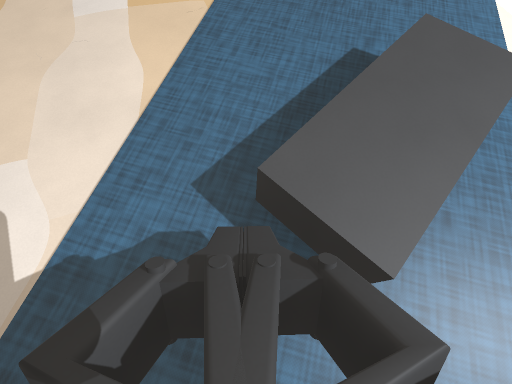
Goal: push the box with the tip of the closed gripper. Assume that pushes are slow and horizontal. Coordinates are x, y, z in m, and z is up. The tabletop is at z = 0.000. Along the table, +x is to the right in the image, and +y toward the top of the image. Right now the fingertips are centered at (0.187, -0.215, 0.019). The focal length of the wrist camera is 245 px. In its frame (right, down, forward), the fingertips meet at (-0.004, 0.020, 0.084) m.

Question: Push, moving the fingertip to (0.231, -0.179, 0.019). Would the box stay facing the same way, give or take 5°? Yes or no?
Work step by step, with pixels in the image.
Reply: The push goes from (244, 250) to (353, 163).
In the image, it goes mostly right.
The center of mass is at (396, 130). Projected to the push's height, it's at (401, 123).
The push's line passes through the center of mass.
Pushing right, through the center of mass, slides it with almost no turn.
Answer: Yes
